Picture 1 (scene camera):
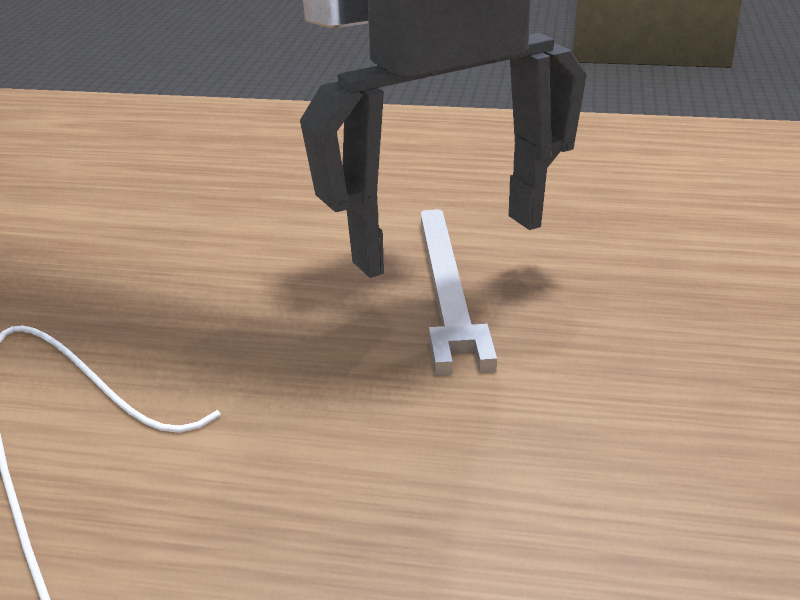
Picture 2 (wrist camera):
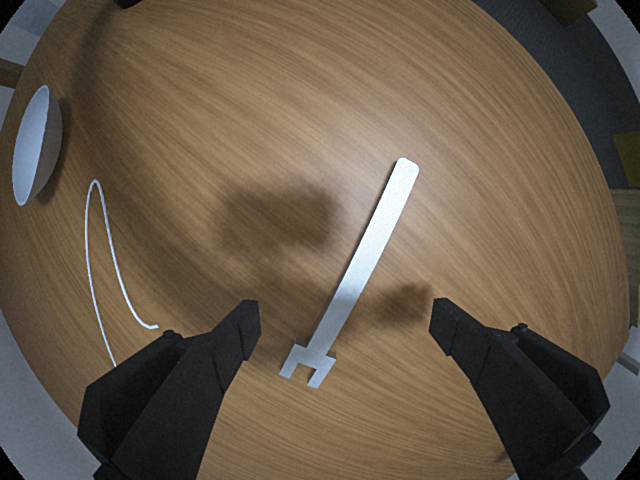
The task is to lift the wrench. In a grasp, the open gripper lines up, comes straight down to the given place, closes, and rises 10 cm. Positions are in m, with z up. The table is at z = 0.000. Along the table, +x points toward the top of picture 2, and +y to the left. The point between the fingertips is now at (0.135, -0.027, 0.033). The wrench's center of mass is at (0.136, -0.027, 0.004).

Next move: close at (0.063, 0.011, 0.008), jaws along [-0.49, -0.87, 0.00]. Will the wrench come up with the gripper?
No.
